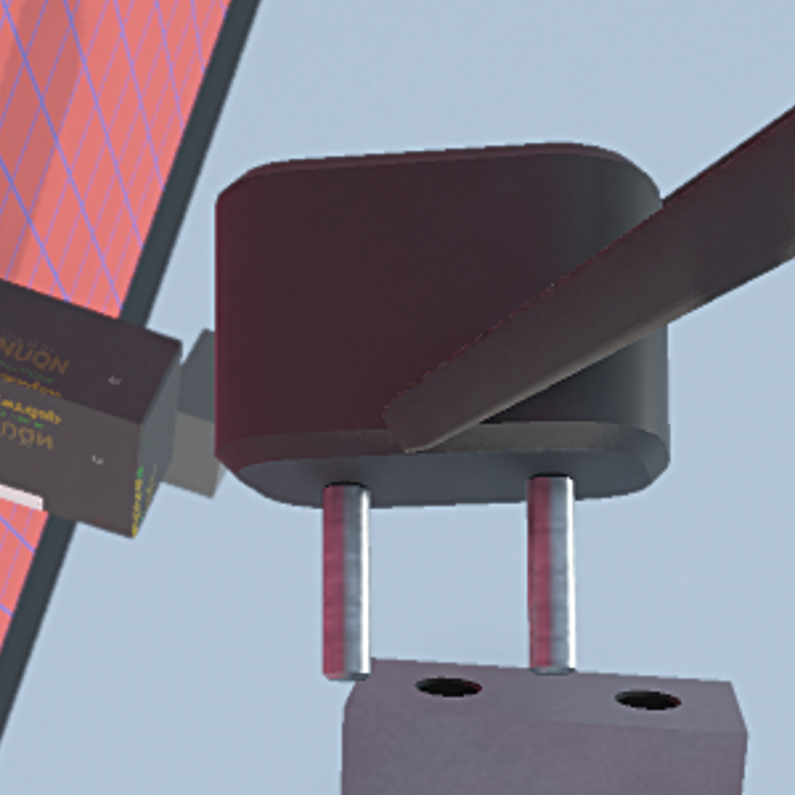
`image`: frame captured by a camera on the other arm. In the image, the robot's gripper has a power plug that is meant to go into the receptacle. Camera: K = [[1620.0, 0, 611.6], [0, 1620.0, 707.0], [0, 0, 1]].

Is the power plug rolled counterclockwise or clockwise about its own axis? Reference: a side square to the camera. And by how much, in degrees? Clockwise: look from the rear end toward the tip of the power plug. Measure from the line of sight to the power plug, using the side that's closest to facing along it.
clockwise, 12°

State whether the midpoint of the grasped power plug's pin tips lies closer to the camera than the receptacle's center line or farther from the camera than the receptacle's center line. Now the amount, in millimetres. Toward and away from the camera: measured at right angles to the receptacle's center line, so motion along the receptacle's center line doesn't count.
closer, 6 mm

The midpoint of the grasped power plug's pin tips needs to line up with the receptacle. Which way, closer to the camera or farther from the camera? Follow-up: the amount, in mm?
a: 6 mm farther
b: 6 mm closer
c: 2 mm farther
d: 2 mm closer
a

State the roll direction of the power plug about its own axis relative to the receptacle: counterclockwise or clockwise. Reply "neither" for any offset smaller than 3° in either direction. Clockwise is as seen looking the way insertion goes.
clockwise

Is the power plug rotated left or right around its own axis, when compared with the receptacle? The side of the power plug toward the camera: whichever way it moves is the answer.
left

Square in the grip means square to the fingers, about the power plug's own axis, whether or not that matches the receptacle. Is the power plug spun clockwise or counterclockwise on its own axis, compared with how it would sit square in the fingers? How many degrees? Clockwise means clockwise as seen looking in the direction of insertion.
clockwise, 7°

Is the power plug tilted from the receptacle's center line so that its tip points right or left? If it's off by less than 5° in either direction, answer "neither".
neither

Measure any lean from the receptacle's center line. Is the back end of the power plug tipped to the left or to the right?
left

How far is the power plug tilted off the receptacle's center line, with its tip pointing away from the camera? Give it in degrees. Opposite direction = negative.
-22

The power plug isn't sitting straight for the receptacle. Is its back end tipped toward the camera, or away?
Away

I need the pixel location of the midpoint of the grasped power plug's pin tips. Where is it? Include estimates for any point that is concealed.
(449, 677)

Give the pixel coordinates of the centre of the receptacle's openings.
(548, 693)

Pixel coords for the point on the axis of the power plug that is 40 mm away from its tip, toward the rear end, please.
(445, 247)

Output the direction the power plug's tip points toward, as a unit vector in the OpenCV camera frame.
[0.02, 1.00, -0.08]

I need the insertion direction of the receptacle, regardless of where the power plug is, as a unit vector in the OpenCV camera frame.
[-0.07, 0.96, 0.28]

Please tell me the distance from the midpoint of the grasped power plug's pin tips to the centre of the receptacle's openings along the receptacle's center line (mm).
3 mm

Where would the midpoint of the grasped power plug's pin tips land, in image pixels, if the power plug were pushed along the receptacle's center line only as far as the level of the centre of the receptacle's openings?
(447, 707)

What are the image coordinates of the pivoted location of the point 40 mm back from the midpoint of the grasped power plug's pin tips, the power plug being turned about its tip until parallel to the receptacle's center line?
(470, 216)

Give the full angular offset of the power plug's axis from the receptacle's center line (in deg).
22°

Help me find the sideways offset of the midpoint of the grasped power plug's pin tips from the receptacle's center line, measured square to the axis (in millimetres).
11 mm
